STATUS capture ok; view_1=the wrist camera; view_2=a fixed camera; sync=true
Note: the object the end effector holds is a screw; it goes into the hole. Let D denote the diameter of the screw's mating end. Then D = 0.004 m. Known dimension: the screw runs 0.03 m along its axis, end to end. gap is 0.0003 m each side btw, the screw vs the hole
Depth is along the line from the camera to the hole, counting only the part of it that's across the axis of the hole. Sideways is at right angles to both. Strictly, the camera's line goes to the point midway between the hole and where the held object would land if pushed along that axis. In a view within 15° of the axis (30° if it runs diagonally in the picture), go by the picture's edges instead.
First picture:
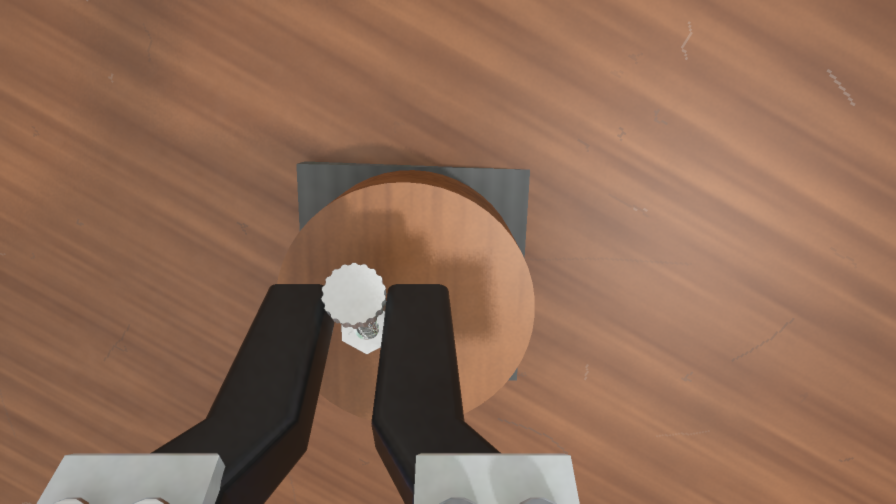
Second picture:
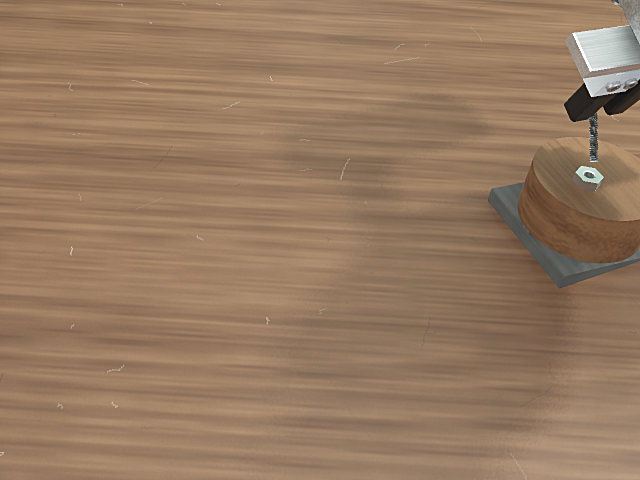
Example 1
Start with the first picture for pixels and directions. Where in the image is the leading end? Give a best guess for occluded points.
(369, 330)
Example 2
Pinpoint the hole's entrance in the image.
(366, 328)
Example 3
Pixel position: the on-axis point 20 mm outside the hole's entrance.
(349, 372)
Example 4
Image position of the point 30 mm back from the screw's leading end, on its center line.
(354, 294)
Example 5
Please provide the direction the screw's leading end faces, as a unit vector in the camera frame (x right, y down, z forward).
[-0.06, 0.32, 0.94]
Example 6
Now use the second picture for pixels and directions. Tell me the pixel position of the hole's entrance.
(589, 174)
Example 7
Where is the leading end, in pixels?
(593, 161)
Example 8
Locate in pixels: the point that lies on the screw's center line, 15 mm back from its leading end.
(593, 126)
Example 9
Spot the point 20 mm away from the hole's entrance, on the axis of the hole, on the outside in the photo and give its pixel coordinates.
(605, 137)
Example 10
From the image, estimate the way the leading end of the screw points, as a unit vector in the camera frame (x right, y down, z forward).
[0.06, 0.98, 0.18]
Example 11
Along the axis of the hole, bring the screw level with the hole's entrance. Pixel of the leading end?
(589, 171)
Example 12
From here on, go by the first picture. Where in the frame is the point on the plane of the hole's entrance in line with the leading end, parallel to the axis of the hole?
(372, 320)
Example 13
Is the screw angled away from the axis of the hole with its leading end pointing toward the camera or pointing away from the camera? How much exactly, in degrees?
away, 33°
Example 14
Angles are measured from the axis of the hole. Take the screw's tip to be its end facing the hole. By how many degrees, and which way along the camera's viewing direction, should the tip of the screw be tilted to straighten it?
33° toward the camera
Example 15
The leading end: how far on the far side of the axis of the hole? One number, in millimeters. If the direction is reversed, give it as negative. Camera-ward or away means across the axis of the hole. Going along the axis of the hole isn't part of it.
-2
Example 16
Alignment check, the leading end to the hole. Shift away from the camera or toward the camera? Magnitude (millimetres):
away, 2 mm
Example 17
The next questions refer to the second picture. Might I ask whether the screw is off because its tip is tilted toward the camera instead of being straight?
Yes
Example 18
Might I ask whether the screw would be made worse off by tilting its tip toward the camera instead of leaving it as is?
Yes
